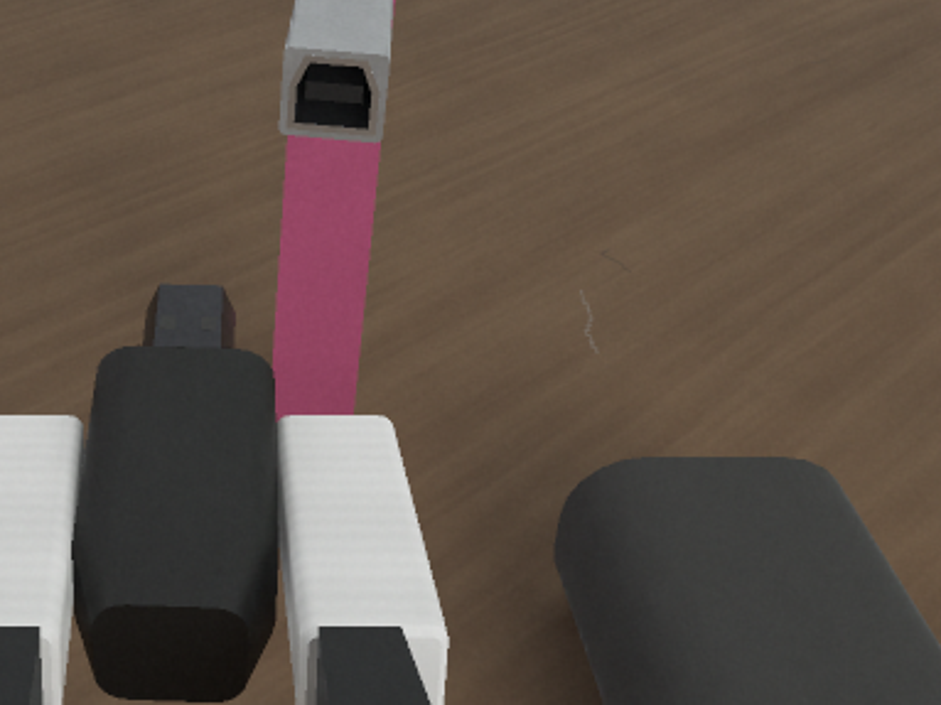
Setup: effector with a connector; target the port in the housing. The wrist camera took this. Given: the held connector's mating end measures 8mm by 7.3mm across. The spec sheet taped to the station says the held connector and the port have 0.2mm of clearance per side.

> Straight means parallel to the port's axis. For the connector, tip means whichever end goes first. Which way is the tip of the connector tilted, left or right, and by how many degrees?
Left, 6 degrees
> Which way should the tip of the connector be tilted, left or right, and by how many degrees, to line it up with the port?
Right, 6 degrees
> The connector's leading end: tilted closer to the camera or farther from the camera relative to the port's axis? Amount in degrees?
1° closer
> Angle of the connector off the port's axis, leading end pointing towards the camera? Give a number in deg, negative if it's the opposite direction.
1
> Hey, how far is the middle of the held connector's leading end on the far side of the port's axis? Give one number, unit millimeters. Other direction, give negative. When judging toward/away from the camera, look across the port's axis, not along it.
5.7
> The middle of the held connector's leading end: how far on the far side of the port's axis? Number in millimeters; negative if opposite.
5.7
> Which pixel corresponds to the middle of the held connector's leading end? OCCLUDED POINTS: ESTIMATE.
[190, 316]
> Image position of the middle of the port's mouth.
[333, 95]
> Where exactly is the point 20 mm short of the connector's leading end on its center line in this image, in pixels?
[181, 473]
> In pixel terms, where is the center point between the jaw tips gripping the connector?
[179, 456]
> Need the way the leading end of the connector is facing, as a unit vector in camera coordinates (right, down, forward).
[0.04, -0.49, 0.87]
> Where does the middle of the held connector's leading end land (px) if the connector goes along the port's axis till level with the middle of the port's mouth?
[239, 123]
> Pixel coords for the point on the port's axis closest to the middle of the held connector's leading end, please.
[308, 286]
